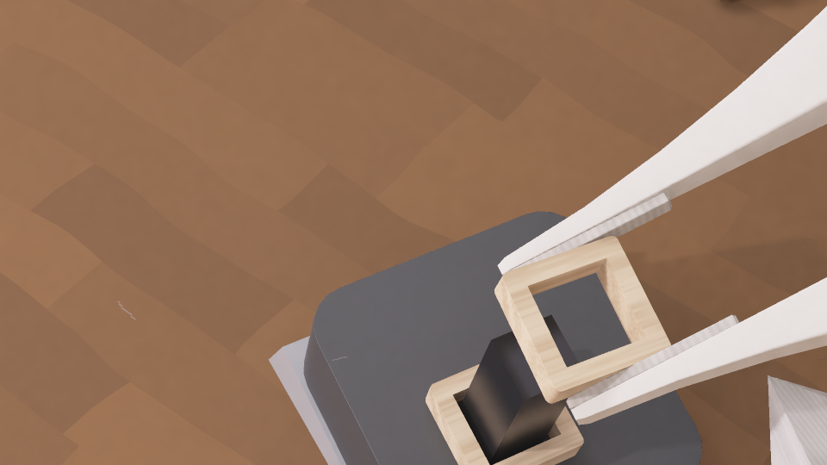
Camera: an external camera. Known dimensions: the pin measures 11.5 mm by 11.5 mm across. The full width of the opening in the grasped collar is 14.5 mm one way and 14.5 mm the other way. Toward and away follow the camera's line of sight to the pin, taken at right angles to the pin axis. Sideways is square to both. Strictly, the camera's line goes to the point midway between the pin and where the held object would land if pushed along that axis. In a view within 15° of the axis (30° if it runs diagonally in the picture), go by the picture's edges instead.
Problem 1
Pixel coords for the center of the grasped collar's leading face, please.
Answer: (576, 325)

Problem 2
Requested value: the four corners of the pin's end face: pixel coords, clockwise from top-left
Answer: (491, 339), (551, 314), (585, 373), (524, 400)

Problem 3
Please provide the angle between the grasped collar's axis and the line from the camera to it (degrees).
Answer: 27

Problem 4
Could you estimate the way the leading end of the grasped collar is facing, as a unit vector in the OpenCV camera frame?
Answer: [-0.19, 0.41, 0.89]

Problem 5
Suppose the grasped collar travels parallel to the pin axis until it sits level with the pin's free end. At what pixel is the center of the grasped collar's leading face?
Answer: (565, 344)

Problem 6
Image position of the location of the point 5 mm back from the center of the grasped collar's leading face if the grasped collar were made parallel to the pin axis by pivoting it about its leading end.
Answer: (583, 312)

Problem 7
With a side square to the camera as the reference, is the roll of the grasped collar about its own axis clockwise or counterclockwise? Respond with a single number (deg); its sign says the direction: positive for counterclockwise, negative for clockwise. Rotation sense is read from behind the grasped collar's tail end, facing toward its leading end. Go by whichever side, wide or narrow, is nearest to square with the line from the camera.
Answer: -30

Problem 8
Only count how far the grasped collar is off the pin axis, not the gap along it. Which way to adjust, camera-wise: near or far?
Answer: Near.

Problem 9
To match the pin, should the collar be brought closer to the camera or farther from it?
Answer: Closer

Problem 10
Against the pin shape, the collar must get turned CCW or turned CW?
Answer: CCW
